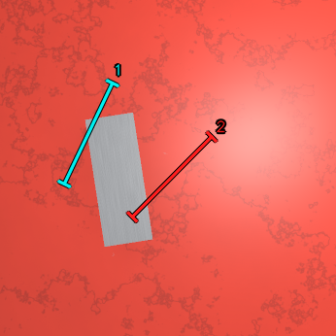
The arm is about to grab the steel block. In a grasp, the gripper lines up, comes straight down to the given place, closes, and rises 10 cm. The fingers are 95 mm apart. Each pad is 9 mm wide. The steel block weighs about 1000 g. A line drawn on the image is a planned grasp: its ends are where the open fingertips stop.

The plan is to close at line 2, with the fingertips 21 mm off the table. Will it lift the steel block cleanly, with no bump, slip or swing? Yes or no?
No
